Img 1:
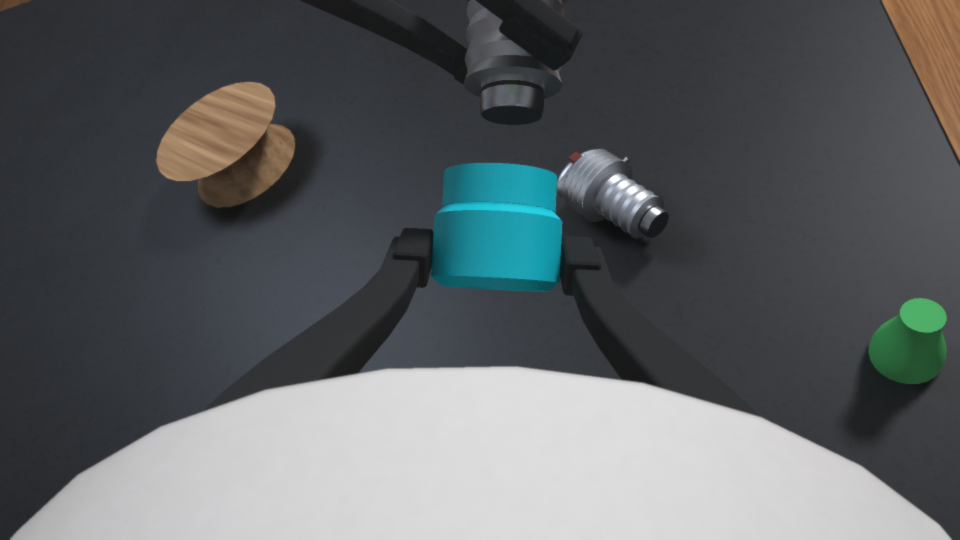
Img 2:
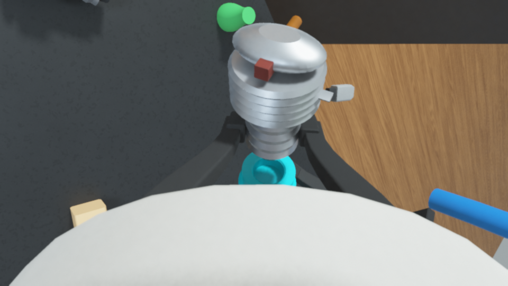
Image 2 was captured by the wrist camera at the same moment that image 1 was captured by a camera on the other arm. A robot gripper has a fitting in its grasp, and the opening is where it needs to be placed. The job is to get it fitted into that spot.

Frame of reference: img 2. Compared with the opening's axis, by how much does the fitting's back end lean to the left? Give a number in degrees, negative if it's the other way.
2
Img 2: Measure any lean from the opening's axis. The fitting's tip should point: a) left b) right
a
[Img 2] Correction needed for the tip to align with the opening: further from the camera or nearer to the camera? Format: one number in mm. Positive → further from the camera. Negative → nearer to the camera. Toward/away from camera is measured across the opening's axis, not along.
-1.9
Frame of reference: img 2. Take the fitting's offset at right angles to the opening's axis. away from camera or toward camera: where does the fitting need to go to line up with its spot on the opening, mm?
toward camera, 1.9 mm
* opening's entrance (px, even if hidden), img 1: [500, 175]
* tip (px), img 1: [511, 115]
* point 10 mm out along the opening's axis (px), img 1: [502, 128]
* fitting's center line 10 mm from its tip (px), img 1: [513, 70]
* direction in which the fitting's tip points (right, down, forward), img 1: [-0.04, 1.00, -0.08]
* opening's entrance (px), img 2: [268, 169]
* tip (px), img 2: [271, 148]
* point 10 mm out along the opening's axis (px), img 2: [270, 156]
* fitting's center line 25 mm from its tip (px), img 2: [274, 106]
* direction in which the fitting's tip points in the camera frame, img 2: [-0.01, 0.62, 0.78]
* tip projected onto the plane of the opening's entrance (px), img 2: [268, 166]
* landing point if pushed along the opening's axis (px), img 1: [508, 176]
